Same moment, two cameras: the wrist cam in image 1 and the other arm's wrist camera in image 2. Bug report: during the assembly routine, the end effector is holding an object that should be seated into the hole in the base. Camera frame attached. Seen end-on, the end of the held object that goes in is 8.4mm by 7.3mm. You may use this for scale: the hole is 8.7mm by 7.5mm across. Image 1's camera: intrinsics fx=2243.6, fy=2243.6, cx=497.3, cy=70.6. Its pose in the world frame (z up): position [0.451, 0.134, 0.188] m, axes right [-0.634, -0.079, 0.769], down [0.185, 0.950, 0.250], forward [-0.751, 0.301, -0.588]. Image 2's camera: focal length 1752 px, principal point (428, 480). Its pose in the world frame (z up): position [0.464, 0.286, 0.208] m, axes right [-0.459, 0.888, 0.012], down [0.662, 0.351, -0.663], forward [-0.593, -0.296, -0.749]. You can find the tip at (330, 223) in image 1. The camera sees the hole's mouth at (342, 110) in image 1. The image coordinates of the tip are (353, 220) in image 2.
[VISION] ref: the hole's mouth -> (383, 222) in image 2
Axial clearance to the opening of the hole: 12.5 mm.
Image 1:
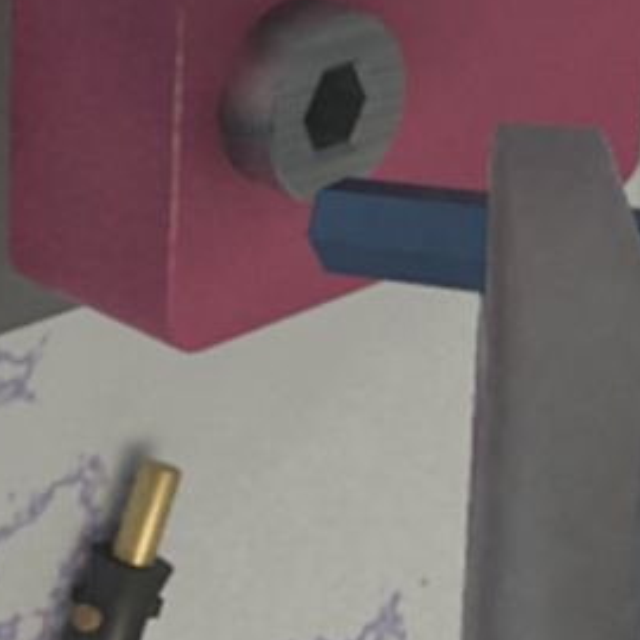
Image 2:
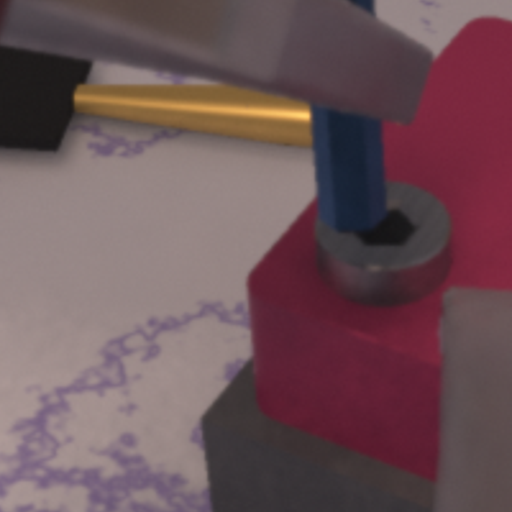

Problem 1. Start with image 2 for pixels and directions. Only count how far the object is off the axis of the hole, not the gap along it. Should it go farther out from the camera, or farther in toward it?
Farther out from the camera, 14.3 mm.
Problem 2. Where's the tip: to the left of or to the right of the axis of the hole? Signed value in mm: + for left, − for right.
3.8
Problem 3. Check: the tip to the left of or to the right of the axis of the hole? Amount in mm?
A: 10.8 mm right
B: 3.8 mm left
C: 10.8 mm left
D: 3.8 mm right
B
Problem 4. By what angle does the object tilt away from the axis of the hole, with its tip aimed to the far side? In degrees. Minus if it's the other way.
-13
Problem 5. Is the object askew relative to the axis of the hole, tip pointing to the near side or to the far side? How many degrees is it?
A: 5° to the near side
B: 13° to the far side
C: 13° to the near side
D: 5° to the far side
C
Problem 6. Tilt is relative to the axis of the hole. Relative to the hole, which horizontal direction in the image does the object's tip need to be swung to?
Left
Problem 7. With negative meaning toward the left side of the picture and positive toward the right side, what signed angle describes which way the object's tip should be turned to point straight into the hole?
-2°
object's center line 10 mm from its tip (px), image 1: (432, 236)
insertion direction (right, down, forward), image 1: [-0.77, -0.25, 0.59]
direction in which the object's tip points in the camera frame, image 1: [-0.87, -0.07, 0.48]
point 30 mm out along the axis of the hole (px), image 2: (381, 28)
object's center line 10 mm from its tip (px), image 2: (347, 144)
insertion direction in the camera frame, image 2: [-0.01, 0.66, 0.75]
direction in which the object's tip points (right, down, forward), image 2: [0.04, 0.82, 0.58]
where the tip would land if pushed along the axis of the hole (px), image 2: (355, 296)
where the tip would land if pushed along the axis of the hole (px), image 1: (226, 182)
